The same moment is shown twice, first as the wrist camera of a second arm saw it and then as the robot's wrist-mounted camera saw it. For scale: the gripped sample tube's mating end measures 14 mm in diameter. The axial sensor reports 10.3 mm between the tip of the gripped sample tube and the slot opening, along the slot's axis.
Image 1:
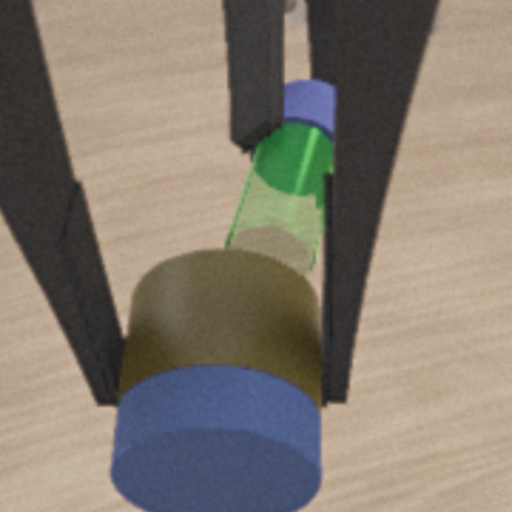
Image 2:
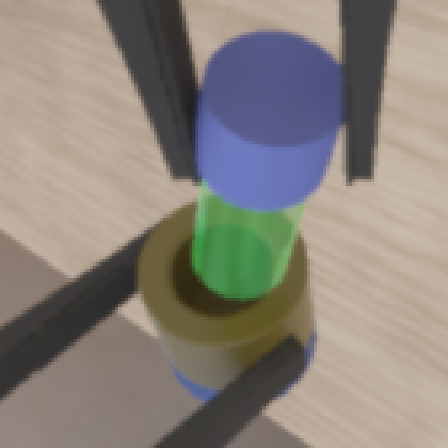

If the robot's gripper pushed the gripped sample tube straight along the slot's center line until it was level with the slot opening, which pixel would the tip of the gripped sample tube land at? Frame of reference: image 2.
(247, 290)

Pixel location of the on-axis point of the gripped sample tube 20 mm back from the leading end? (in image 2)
(254, 188)

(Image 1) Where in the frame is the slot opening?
(225, 309)

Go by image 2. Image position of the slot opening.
(221, 266)

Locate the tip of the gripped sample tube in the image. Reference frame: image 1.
(268, 258)

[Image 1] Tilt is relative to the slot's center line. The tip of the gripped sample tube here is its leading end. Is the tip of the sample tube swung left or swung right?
It's swung left.

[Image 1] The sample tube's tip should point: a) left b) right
b

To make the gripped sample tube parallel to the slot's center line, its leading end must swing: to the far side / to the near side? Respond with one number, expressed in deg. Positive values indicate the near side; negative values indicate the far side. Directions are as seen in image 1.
-8

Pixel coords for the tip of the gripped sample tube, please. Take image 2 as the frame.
(239, 258)

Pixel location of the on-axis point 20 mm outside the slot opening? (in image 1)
(232, 212)

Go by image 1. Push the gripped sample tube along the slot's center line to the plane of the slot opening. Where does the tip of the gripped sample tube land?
(266, 310)

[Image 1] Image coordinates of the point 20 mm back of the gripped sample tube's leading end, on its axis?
(289, 184)

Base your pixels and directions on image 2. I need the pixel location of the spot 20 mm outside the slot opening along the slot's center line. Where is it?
(204, 201)

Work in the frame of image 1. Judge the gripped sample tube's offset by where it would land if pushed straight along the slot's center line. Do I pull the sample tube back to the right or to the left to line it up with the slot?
left
